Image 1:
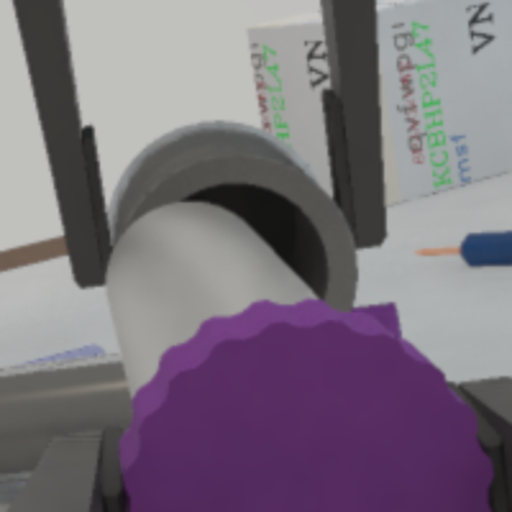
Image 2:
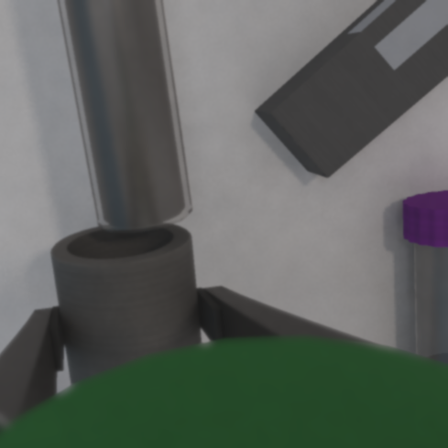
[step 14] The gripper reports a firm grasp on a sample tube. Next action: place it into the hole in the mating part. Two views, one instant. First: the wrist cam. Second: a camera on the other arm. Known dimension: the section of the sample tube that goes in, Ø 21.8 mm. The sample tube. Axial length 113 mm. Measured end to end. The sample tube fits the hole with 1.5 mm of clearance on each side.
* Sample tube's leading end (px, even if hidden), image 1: (188, 282)
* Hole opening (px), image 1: (234, 274)
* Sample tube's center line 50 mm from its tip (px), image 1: (225, 349)
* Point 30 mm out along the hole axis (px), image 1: (249, 308)
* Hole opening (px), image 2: (119, 241)
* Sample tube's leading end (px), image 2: (145, 219)
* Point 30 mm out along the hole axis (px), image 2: (103, 112)
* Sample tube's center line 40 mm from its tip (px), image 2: (116, 41)
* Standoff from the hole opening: 4.5 mm
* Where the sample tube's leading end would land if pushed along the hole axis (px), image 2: (147, 238)
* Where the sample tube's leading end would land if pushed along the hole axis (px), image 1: (187, 278)
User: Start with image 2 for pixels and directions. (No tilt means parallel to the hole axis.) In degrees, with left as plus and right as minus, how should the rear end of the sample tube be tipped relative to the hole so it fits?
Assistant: -2.6°
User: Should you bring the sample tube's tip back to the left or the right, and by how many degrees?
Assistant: The left, 2.6°
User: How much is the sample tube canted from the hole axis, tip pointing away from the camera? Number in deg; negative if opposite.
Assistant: -0.5
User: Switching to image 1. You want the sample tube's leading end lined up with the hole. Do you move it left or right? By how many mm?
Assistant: Right, 6.4 mm
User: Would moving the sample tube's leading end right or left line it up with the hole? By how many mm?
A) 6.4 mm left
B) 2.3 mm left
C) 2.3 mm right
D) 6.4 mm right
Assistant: D
